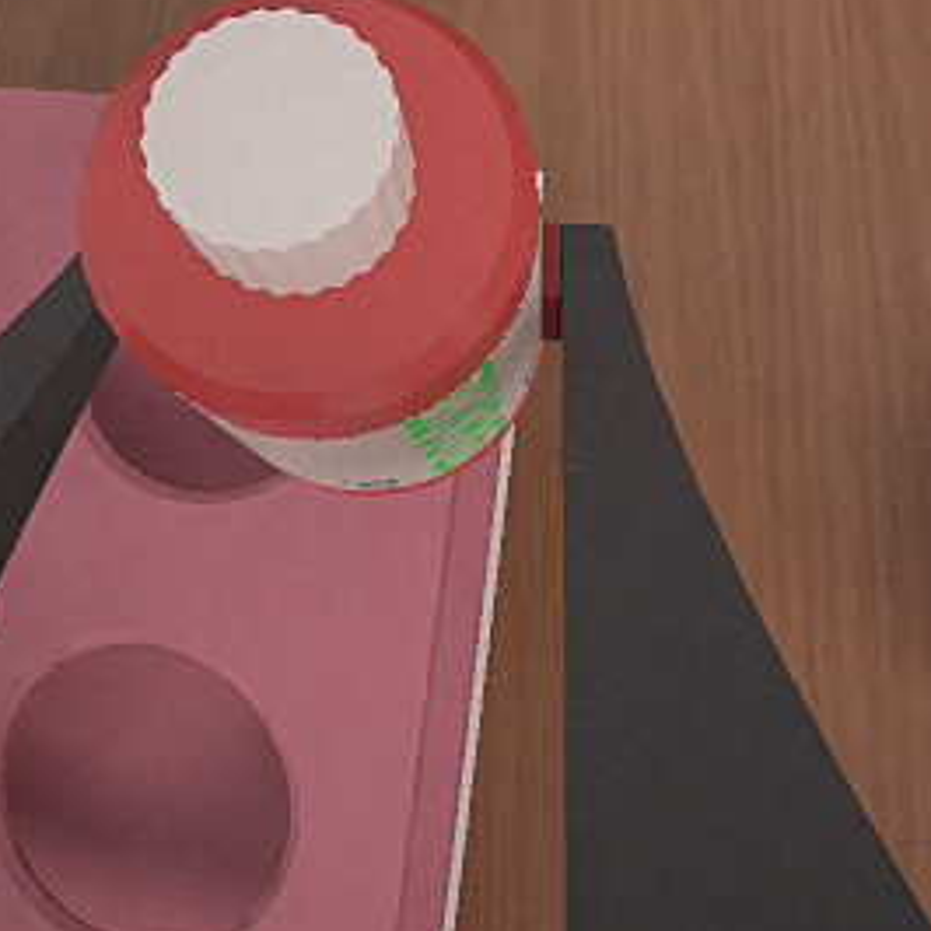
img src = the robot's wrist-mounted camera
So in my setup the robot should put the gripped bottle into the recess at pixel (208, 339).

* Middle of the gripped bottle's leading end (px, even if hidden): x=375, y=333
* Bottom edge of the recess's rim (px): x=196, y=490
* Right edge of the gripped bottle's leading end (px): x=527, y=334
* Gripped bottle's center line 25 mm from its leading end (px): x=344, y=274
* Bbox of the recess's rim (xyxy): [74, 196, 356, 490]
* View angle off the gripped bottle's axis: 16°
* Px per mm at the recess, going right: 6.0
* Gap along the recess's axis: 28.9 mm
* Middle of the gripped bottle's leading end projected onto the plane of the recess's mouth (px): x=433, y=385
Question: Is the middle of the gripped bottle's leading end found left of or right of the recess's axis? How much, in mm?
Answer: 35.3 mm right
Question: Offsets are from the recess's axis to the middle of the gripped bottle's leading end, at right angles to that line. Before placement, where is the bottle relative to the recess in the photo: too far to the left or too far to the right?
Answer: It's too far to the right.
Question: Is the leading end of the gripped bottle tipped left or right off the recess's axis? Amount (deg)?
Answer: 9° left
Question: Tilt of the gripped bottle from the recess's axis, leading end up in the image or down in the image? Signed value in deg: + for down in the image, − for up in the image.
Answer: -1
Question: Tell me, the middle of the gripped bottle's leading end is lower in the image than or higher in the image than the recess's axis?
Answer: Lower
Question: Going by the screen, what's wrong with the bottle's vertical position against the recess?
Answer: It's low
